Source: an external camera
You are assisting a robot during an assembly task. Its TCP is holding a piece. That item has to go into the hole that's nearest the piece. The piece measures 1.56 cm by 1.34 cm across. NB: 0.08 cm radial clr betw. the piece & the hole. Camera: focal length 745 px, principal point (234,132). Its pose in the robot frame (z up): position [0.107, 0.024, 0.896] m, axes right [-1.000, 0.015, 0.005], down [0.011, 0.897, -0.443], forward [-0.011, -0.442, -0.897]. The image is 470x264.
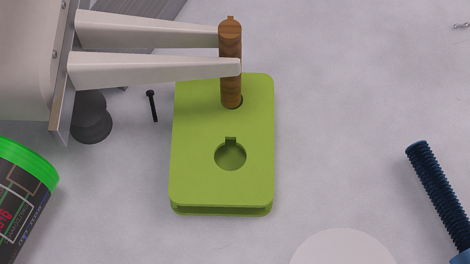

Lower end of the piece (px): (230,99)
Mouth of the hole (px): (231,99)
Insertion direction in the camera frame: [-0.01, 0.44, 0.90]
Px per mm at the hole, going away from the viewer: 1.3
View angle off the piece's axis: 30°
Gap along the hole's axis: 2.4 mm
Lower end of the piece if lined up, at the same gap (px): (231,97)
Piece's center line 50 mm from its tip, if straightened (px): (230,58)
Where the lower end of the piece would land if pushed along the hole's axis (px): (230,101)
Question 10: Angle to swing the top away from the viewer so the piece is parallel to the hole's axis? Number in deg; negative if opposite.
-1
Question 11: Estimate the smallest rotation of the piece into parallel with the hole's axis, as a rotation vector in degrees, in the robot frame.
[-1, 0, 0]
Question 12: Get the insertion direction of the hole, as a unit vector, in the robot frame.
[0.00, 0.00, -1.00]
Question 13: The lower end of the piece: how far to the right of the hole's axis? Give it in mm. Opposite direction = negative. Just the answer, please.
-0.6
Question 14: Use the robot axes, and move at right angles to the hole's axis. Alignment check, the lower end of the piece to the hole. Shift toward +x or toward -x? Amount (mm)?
-x, 0.6 mm
